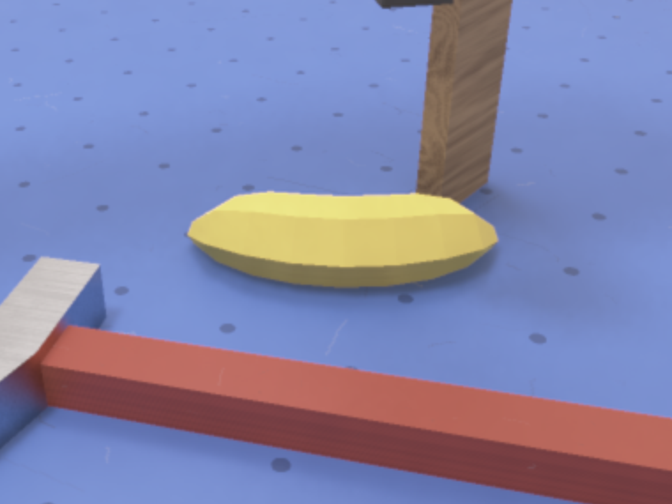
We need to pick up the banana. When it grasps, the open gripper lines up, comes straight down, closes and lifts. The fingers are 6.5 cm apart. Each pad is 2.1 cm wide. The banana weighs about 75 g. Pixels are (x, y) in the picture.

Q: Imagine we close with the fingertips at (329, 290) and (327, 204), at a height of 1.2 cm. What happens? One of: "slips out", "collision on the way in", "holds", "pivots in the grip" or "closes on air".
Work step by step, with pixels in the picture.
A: Way in: clear.
The fingers overlap it by 1.9 cm from their tips.
Width at the pads: 3.7 cm
Once gripped, the pads press on it head-on.
Weight: about 75 g
Center of mass: (341, 237), 0.6 cm horizontally from the middle of where it's gripped
The pads can hold that.
Answer: holds
